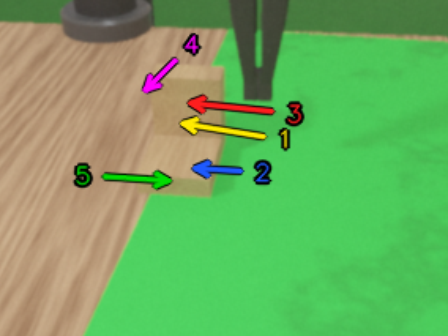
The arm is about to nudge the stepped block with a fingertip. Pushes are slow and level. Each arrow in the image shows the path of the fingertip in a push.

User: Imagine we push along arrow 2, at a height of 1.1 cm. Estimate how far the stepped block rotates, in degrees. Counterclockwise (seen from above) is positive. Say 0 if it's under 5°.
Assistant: -23
